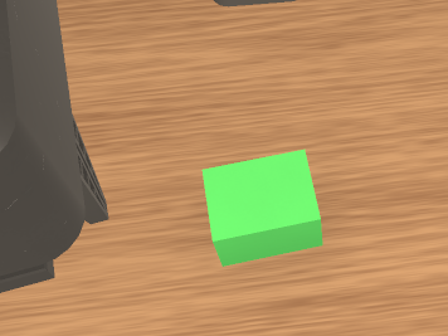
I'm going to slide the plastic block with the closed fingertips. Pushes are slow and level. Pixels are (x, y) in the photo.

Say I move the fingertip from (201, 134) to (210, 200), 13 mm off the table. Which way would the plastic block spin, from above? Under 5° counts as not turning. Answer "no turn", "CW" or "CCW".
CCW
